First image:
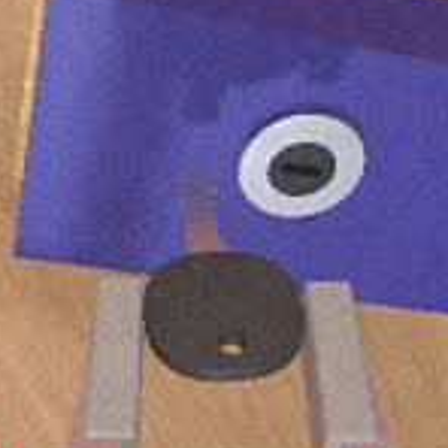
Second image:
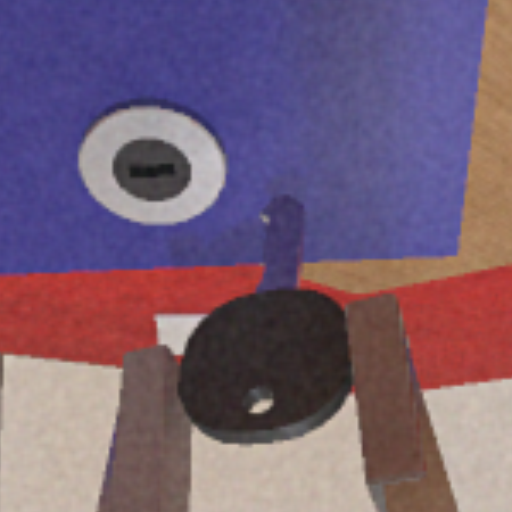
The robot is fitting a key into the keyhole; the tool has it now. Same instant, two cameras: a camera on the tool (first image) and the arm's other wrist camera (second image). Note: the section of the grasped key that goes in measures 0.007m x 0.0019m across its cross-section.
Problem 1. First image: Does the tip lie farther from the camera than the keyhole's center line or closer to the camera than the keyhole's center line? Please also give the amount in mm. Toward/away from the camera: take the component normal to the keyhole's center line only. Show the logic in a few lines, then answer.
The first image: tip at (194, 178), keyhole at (301, 170)
The second image: tip at (283, 199), keyhole at (151, 170)
Let g be the gap along the axis, d the offset away from the first image's camera, and s the offset to the right in the first image
s ≈ -19.1 mm
In the first image it looks -3.3 mm out along the axis: 0.65 g + 0.76 d + 0.07 s = -3.3
In the second image it looks 0.9 mm out along the axis: 0.64 g - 0.57 d + 0.51 s = 0.9
Solving: g = 8.1 mm, d = -9.5 mm
Answer: 9.5 mm closer
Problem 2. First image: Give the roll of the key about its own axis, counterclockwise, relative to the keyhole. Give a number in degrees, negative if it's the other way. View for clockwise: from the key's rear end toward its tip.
+12
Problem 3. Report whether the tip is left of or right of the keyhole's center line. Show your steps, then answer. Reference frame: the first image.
Tip at (194, 178), keyhole at (301, 170)
Gap along the axis ≈ 8.2 mm
Pushed straight in, it lands at (192, 149)
Its miss has a component of 104.6 px left
Scale that way ≈ 5.47 px/mm
Offset = 104.6 / 5.47 = 19.1 mm
Answer: Left
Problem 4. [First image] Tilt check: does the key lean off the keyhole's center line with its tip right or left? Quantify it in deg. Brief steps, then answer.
Tip at (194, 178)
30 mm back along its center line: (221, 304)
If it were straight, that would be at (207, 307)
The difference has a component of 14.0 px right
At about 6.68 px/mm, that's 14.0 / 6.68 = 2.1 mm
Its rear end leans asin(2.1 / 30) = 4° that way, so its tip points left
Answer: 4° left
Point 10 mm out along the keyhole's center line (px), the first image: (310, 205)
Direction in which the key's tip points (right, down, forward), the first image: [-0.11, -0.73, 0.68]
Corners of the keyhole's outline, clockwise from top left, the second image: (127, 166), (173, 163), (175, 175), (130, 177)
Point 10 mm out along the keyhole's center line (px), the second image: (145, 212)
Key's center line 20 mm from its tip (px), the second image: (273, 297)
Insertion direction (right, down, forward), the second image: [0.07, -0.76, 0.65]
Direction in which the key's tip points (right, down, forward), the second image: [0.13, -0.78, 0.62]
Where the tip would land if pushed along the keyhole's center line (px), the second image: (284, 165)
